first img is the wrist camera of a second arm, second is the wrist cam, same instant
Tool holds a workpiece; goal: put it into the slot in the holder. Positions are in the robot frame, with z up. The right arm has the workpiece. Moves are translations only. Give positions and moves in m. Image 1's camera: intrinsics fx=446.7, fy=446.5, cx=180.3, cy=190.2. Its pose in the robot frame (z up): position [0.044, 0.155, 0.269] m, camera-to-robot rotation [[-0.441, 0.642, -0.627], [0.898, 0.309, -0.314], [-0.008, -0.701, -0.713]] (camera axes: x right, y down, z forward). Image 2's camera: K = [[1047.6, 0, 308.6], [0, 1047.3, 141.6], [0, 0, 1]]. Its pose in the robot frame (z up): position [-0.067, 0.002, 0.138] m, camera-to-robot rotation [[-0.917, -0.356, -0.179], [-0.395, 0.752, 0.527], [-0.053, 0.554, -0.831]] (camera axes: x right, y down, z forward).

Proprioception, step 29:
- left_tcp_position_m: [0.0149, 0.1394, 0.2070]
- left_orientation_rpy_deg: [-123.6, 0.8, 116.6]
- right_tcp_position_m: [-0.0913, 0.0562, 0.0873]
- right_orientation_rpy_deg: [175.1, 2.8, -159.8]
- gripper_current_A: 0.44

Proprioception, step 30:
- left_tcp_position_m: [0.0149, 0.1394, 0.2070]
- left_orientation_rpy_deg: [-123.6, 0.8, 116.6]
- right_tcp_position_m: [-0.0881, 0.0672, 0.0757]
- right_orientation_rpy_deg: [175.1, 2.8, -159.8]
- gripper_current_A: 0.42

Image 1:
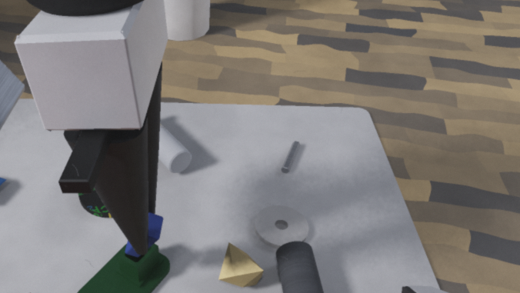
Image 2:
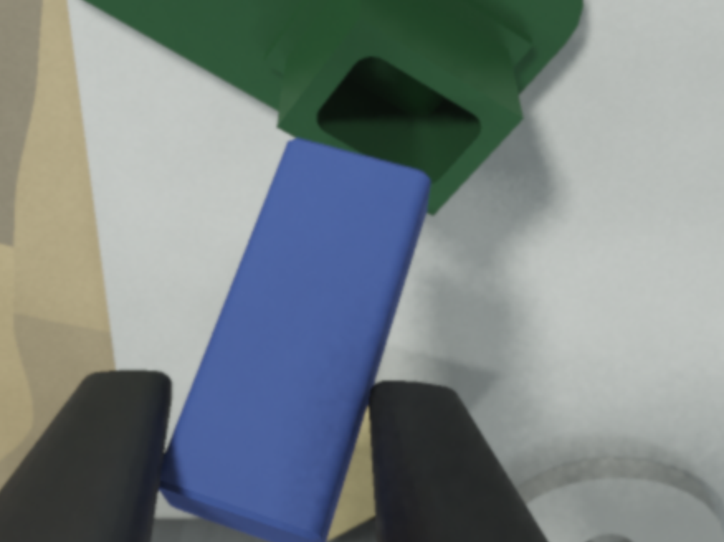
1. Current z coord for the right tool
0.0757
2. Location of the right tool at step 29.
[-0.0913, 0.0562, 0.0873]
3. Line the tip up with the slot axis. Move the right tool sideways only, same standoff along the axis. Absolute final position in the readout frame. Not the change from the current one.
[-0.0923, 0.0666, 0.0757]
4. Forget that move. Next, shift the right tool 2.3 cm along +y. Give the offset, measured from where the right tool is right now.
[0.0000, 0.0230, 0.0000]
